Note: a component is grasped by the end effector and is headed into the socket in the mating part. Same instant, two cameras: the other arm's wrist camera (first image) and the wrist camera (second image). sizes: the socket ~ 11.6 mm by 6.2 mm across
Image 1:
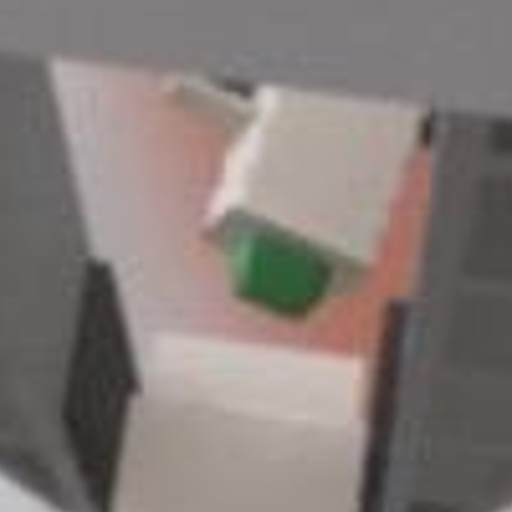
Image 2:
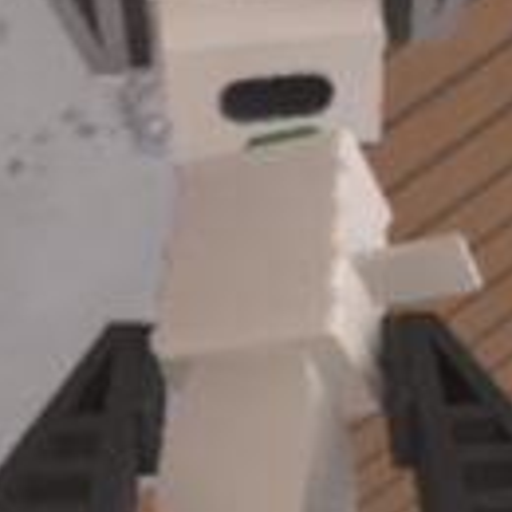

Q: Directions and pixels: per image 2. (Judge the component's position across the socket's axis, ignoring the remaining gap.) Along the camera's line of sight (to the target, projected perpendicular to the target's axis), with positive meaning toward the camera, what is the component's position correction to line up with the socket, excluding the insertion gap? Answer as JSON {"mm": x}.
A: {"mm": -1.1}

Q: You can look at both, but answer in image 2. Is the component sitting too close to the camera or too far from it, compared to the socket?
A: Too close

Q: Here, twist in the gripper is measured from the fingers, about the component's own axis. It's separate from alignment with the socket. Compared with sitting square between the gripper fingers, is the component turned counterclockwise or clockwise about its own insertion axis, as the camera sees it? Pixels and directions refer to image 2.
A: Counterclockwise

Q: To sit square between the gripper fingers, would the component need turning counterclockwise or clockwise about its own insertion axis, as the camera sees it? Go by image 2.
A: Clockwise

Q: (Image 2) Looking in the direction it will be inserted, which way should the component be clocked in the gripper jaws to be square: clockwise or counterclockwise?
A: Clockwise

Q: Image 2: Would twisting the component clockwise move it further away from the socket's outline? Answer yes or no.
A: No

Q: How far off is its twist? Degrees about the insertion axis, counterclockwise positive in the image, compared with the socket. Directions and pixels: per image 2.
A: +19

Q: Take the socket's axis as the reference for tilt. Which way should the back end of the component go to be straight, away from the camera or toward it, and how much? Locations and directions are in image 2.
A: Away from the camera, 2 degrees.

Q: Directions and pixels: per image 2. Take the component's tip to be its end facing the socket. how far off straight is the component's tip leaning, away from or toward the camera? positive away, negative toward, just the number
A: +2°

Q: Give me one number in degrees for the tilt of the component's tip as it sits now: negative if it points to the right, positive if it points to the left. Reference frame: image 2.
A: -10°
